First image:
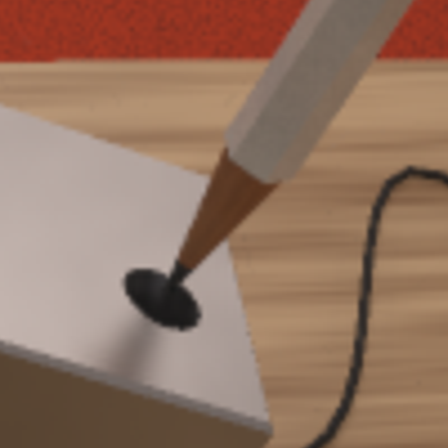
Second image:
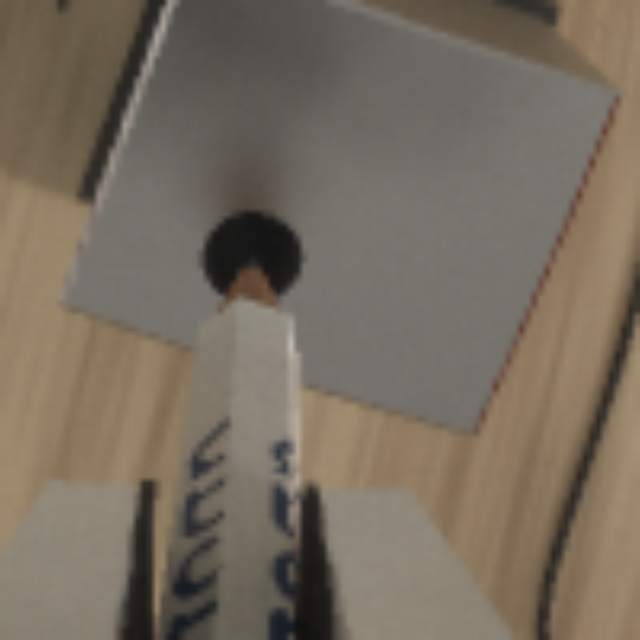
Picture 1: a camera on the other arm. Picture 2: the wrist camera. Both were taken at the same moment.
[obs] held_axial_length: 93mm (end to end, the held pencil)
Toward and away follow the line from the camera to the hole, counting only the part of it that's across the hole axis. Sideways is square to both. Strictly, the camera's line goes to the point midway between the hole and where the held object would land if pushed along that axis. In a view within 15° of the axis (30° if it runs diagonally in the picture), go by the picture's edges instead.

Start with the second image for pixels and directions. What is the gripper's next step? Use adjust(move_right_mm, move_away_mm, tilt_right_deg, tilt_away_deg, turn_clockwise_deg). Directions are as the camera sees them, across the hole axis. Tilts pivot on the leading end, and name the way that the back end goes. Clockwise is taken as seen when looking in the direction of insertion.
adjust(0.0, 0.0, 1, 0, 0)
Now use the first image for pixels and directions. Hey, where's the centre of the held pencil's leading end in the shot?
(166, 293)
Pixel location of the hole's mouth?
(162, 298)
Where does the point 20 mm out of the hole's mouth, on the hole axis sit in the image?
(240, 179)
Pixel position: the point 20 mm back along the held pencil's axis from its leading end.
(246, 175)
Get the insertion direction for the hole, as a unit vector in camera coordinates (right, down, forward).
[-0.37, 0.74, 0.57]
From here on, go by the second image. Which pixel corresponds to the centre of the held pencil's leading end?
(252, 261)
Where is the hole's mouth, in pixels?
(252, 258)
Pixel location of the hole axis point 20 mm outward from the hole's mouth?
(252, 328)
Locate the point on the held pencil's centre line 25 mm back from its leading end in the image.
(247, 353)
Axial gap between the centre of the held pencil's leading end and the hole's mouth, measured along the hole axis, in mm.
1.0 mm
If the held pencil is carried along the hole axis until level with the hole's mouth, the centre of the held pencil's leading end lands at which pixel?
(252, 258)
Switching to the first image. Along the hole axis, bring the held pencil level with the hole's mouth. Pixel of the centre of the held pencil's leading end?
(162, 298)
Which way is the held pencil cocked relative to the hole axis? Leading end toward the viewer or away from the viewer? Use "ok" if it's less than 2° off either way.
ok
